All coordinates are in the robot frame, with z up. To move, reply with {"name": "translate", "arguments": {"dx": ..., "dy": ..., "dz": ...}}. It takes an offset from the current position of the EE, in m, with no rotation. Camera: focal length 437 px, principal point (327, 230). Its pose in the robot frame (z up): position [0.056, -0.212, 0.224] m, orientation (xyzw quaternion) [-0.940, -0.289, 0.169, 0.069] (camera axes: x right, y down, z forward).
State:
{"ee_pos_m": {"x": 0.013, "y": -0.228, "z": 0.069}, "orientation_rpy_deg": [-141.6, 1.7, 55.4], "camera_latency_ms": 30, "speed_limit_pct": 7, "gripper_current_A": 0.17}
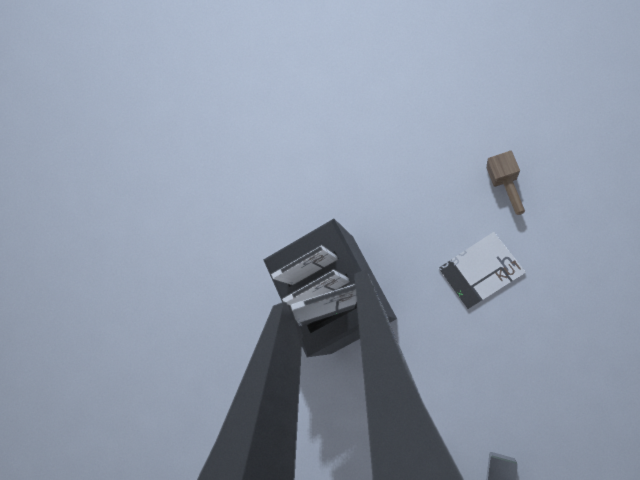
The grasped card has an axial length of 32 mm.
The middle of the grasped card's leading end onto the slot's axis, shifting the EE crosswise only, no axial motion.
{"name": "translate", "arguments": {"dx": 0.000, "dy": 0.001, "dz": 0.000}}
